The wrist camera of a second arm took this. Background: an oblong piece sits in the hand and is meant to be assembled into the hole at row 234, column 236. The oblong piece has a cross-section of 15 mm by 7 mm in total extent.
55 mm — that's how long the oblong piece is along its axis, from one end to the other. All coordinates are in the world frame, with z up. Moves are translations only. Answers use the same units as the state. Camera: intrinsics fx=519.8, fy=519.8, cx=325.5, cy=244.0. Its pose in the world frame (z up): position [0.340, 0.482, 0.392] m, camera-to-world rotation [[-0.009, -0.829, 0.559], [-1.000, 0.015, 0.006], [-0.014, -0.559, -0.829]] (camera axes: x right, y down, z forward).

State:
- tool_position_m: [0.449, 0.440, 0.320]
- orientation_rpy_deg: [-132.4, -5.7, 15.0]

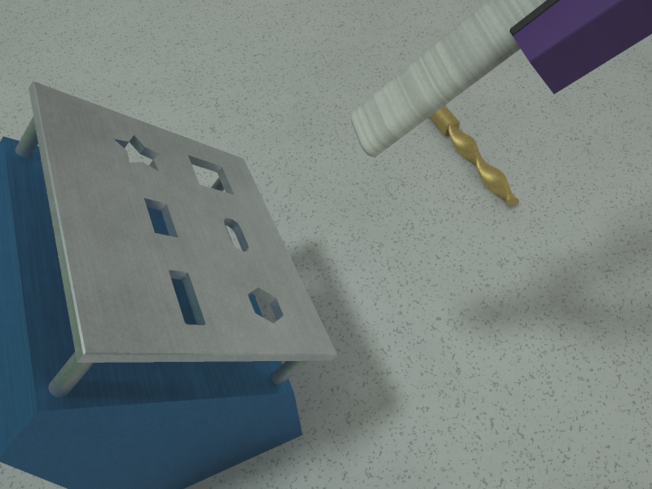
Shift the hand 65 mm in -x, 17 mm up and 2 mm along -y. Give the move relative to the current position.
[-0.065, -0.002, 0.017]
